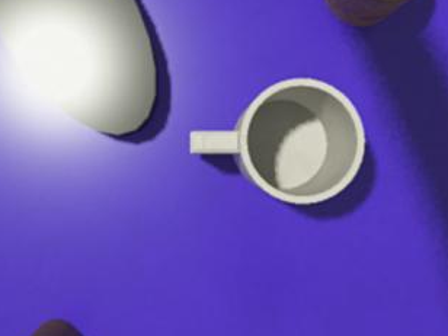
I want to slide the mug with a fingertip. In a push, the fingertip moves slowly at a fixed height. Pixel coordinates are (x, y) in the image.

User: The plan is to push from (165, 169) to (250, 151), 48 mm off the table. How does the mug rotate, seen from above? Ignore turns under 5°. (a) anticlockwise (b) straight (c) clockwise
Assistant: b
